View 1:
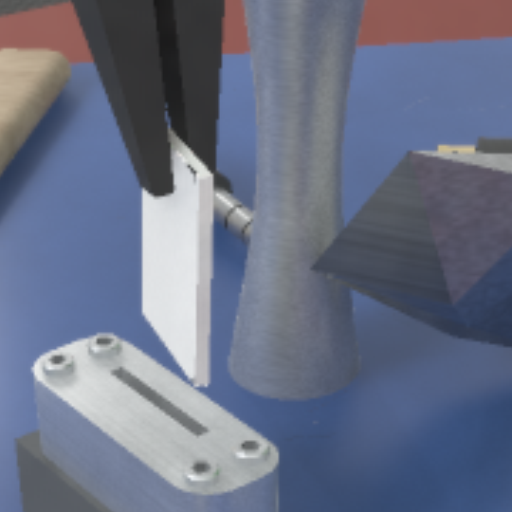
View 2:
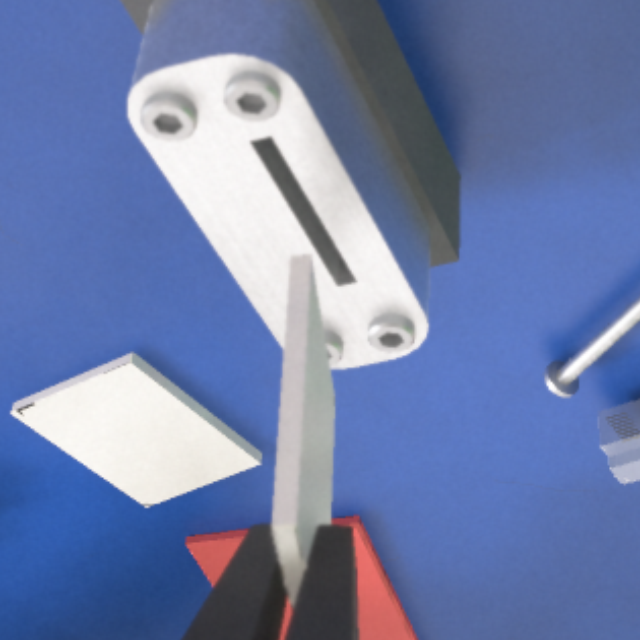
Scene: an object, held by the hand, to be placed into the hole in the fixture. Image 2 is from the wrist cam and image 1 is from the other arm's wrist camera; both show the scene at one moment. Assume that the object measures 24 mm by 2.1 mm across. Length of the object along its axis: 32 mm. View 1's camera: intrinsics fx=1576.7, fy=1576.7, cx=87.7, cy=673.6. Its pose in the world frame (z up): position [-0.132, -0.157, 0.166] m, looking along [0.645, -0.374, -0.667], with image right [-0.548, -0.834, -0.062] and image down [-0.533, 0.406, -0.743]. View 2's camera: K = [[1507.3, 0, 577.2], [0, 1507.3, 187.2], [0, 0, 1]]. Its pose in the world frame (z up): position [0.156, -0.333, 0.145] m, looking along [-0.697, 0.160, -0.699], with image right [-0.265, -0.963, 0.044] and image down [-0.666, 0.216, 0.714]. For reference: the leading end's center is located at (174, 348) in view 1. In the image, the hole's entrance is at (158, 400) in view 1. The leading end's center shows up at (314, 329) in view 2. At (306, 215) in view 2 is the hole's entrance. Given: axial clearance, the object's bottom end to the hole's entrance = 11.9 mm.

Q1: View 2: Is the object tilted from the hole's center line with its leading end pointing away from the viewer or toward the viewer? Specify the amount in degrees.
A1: away, 1°
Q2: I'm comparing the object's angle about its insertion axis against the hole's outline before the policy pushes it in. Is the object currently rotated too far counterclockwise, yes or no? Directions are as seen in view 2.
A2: No.
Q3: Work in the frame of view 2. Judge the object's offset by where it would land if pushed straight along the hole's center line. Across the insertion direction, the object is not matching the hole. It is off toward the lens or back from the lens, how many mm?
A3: Back from the lens, 4.8 mm.
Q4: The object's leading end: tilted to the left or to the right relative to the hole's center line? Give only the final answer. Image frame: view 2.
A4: left
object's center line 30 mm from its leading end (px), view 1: (176, 156)
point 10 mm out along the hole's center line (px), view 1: (156, 345)
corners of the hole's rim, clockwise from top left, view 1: (108, 371), (121, 366), (210, 431), (197, 436)
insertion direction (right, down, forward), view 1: [0.06, 0.74, 0.67]
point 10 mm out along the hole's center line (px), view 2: (298, 284)
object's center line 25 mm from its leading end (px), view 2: (303, 533)
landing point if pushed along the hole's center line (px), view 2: (322, 246)
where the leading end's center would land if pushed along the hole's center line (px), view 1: (176, 415)
